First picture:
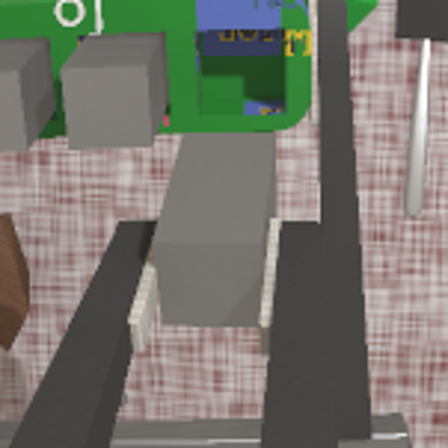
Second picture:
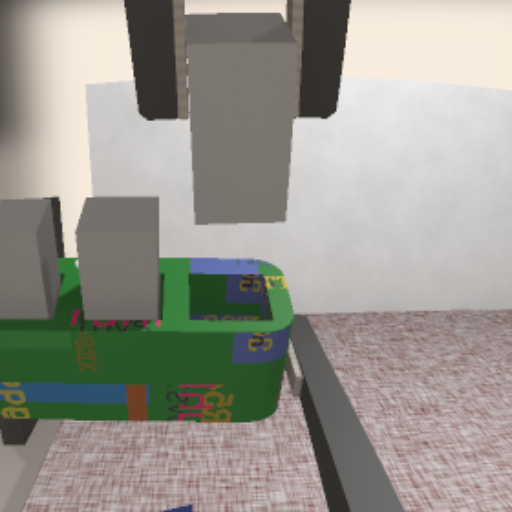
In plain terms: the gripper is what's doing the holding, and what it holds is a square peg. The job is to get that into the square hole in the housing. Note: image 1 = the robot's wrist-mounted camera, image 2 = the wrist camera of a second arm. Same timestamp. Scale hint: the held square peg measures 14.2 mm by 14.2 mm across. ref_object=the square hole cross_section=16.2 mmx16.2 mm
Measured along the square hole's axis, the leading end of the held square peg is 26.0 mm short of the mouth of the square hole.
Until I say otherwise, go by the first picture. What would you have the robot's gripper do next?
Tilt the square peg's rear end 2° right and 9° toward the camera, pivoting on its leading end. Move the square peg 0.009 m toward the camera. Then slide it straight in.
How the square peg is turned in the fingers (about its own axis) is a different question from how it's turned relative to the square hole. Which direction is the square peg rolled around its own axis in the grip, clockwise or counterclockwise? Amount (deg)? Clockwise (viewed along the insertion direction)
0°
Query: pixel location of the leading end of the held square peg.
(231, 171)
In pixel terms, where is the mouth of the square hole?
(241, 72)
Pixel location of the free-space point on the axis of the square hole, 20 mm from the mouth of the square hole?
(236, 107)
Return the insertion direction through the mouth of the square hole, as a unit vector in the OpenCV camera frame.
[-0.01, -0.46, 0.89]
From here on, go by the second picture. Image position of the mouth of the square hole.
(229, 296)
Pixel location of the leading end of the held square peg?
(236, 197)
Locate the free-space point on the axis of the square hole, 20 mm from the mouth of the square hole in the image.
(235, 207)
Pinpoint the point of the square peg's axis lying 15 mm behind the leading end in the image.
(237, 116)
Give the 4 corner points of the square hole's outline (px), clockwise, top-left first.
(188, 273), (263, 274), (273, 321), (189, 320)
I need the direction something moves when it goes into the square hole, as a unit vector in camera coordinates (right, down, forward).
[0.00, 0.77, 0.64]
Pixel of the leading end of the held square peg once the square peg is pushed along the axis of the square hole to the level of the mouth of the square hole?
(227, 322)
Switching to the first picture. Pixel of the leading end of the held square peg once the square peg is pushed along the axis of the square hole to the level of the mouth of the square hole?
(237, 117)
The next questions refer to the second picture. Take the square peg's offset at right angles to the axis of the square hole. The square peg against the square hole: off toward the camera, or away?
toward the camera
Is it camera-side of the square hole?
Yes.
